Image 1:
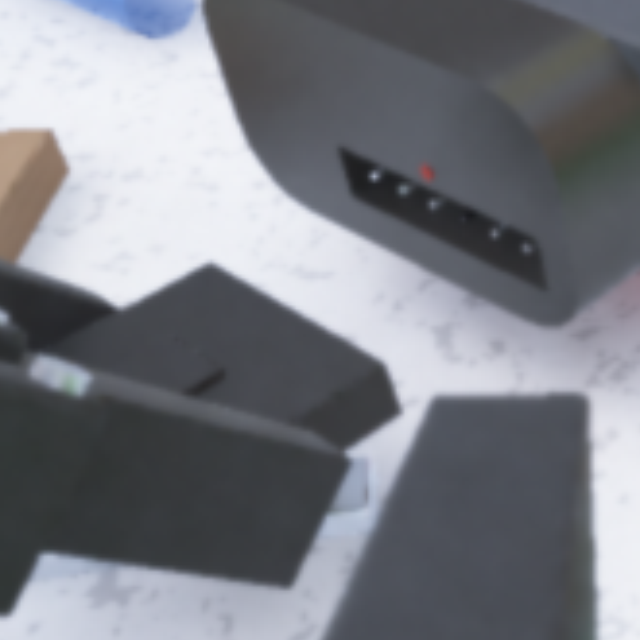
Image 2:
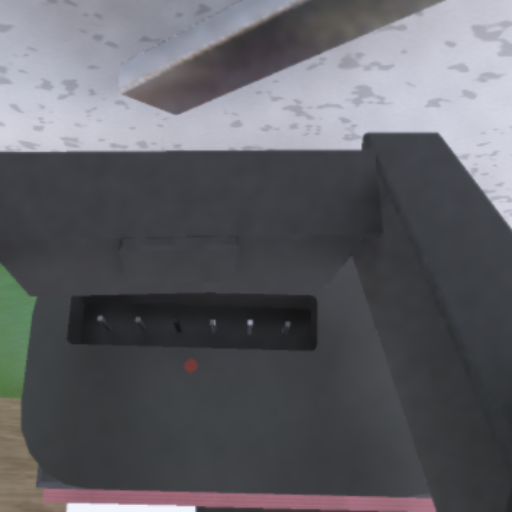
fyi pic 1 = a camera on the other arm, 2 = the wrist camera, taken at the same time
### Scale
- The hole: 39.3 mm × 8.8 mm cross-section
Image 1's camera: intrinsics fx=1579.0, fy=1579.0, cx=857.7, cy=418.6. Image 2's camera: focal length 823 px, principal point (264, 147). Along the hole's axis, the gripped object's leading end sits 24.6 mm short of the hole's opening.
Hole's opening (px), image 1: (439, 217)
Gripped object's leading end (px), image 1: (303, 334)
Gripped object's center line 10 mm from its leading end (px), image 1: (235, 374)
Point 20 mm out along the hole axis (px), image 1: (321, 292)
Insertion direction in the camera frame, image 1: [0.59, -0.55, 0.58]
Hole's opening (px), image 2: (193, 319)
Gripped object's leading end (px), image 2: (179, 261)
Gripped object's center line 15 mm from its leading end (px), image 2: (179, 231)
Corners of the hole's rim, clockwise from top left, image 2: (72, 288), (317, 295), (317, 351), (66, 343)
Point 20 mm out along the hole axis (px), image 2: (186, 294)
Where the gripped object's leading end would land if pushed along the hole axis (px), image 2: (189, 297)
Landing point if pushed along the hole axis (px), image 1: (448, 239)
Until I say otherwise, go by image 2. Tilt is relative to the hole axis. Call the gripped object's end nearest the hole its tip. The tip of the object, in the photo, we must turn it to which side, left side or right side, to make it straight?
right
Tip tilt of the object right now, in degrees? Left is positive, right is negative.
+4°
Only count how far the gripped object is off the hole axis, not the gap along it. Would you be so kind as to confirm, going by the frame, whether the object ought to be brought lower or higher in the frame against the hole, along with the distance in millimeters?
Lower, 3.4 mm
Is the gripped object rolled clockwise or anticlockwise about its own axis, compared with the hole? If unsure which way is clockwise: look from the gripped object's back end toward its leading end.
Anticlockwise
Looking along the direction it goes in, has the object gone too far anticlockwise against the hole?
Yes
